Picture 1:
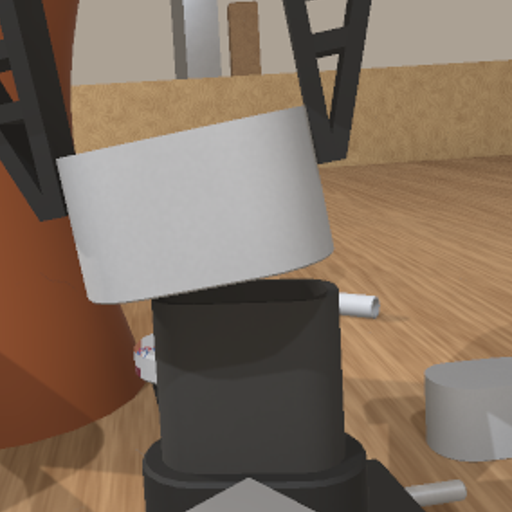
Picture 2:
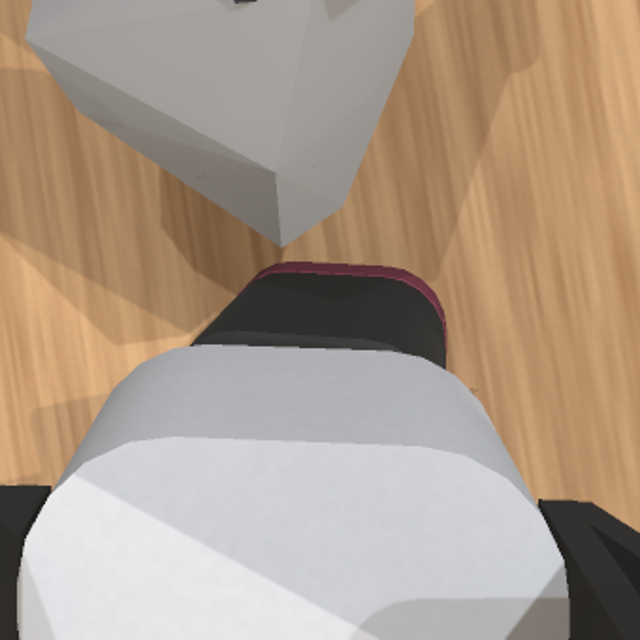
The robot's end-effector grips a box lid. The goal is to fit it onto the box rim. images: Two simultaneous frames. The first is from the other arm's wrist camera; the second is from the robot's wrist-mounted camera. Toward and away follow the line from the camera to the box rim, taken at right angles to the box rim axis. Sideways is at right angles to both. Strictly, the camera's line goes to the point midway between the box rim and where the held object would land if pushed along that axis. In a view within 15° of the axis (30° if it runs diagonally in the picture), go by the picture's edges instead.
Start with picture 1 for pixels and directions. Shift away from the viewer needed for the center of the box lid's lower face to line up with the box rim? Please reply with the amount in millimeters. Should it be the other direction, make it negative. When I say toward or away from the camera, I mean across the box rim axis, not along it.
+6.5
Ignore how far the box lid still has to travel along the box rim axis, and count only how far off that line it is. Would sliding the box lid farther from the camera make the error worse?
No
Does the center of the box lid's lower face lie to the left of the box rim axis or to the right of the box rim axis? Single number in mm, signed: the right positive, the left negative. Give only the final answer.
-4.5
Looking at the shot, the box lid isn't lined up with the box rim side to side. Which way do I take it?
Right
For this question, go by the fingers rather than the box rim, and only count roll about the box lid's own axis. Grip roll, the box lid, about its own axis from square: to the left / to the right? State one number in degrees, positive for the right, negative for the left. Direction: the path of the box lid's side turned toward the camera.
-1
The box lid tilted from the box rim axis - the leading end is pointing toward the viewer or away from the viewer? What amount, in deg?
1° toward
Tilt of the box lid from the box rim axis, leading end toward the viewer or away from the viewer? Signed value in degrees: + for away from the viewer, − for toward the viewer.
-1
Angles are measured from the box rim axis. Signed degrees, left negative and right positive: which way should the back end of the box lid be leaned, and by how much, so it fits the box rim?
+9°
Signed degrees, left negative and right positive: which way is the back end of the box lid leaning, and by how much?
-9°
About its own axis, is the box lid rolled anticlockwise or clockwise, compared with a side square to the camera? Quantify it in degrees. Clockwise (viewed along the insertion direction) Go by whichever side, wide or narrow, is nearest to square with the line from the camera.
9° clockwise
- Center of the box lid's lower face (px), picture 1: (210, 272)
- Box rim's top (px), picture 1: (243, 291)
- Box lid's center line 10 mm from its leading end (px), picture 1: (195, 201)
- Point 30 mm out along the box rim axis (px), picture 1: (231, 82)
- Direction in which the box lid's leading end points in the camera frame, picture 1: [0.21, 0.97, 0.08]
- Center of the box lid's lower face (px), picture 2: (293, 471)
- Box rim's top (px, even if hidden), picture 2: (256, 525)
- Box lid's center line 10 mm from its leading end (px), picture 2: (292, 532)
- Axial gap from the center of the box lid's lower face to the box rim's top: 4.3 mm
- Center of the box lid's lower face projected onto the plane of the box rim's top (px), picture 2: (301, 451)
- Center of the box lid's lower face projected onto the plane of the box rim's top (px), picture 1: (212, 304)
